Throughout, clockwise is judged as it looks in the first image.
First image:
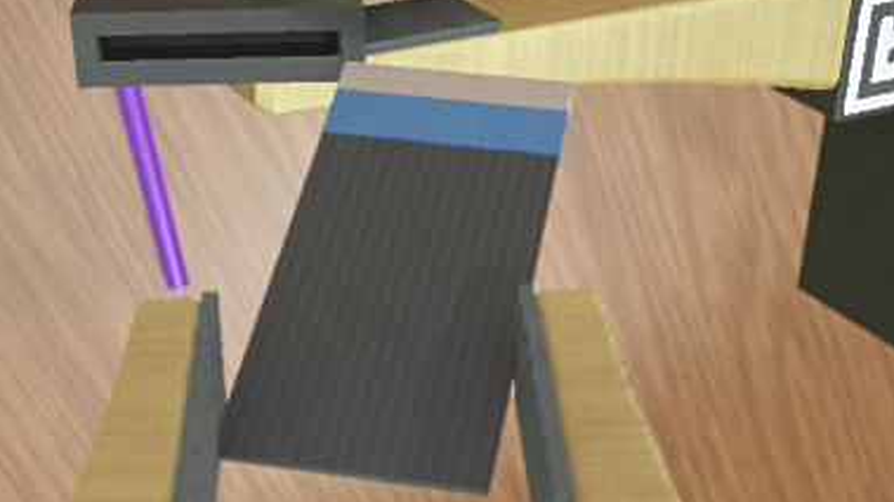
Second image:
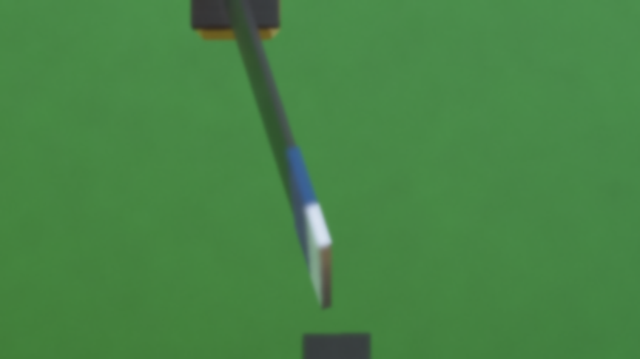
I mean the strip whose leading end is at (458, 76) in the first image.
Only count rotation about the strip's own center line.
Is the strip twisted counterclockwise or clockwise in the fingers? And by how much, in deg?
counterclockwise, 1.9 degrees
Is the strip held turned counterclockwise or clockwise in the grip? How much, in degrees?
counterclockwise, 1.9 degrees
